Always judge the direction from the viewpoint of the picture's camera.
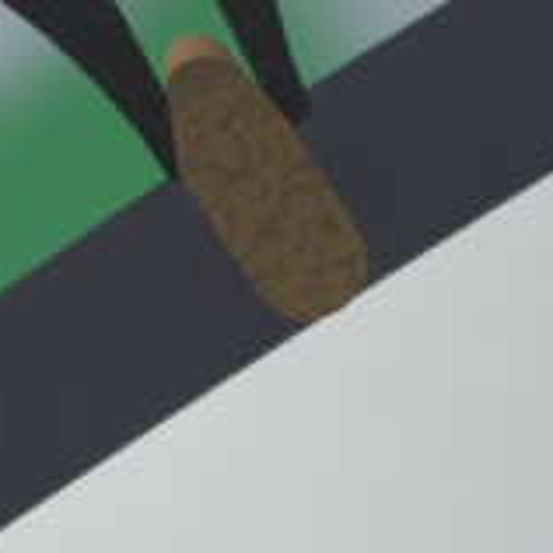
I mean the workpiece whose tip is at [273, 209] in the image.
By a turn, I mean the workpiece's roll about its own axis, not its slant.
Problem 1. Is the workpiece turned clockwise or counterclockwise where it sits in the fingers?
Counterclockwise
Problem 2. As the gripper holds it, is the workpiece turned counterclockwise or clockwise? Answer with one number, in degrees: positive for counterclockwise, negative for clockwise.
+6
